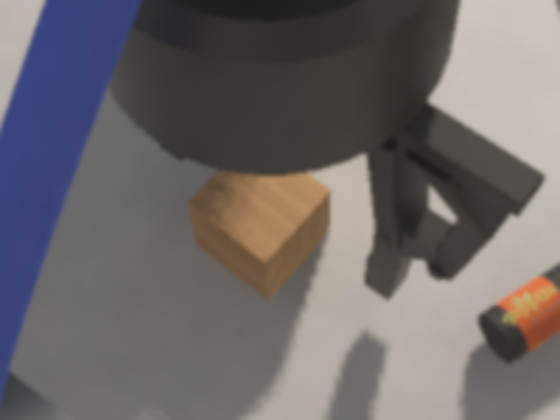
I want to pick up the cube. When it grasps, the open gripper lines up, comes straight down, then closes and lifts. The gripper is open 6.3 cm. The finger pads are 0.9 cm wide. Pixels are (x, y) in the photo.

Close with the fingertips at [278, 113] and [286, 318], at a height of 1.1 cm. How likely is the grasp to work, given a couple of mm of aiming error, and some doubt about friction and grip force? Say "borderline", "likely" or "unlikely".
borderline
